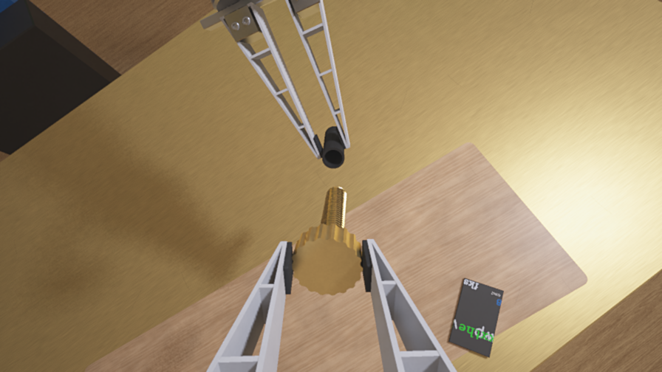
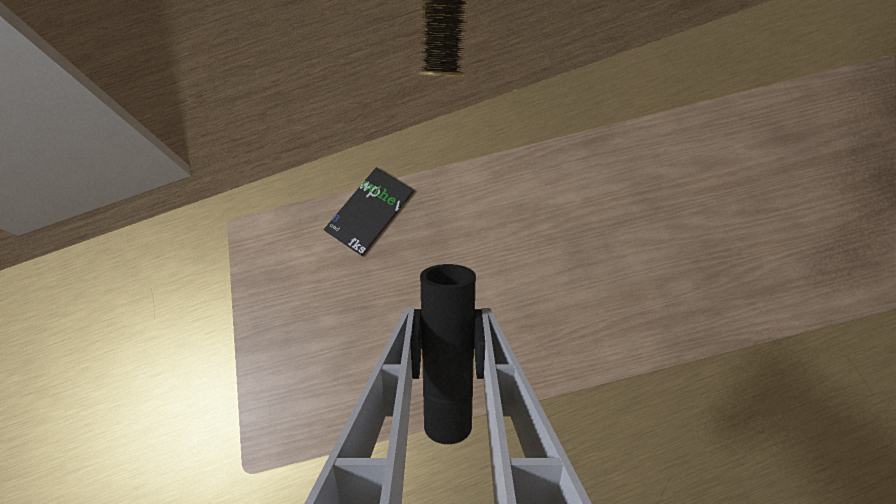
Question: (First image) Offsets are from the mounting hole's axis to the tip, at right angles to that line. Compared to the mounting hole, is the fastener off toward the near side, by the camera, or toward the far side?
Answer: Toward the far side, 2 mm.

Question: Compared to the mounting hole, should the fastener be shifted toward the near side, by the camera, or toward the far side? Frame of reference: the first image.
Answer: Toward the near side, 2 mm.

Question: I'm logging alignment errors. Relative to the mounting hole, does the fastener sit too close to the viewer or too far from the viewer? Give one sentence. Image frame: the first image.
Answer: It sits too far from the viewer.

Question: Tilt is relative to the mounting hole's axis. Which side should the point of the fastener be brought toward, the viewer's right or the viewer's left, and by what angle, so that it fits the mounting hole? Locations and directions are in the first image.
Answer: The viewer's left, 3°

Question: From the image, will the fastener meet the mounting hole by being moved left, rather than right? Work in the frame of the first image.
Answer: Yes
